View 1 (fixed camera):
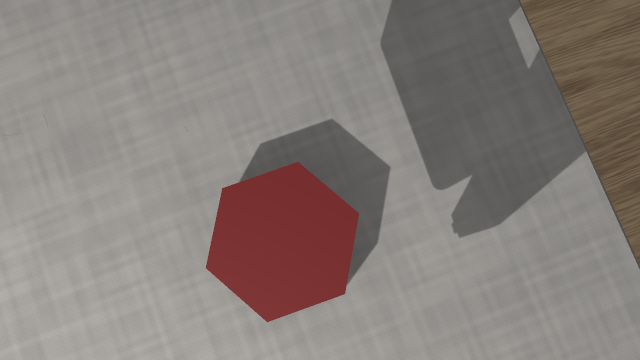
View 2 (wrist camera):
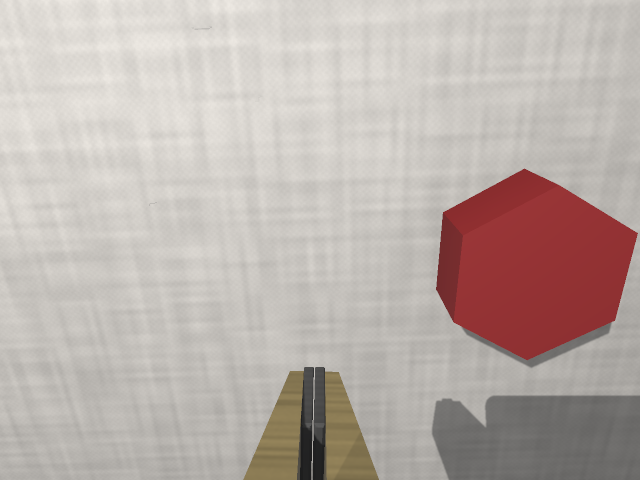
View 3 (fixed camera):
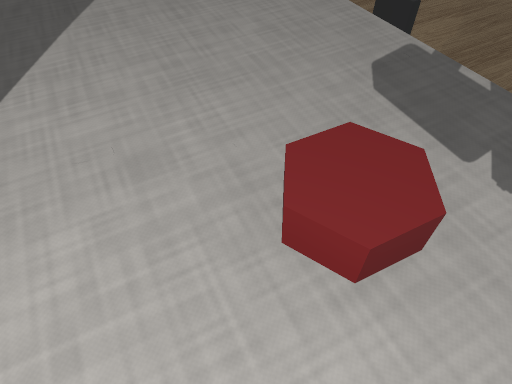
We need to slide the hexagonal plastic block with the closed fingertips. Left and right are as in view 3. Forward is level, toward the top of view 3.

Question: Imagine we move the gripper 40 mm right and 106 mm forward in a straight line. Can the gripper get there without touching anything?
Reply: Yes
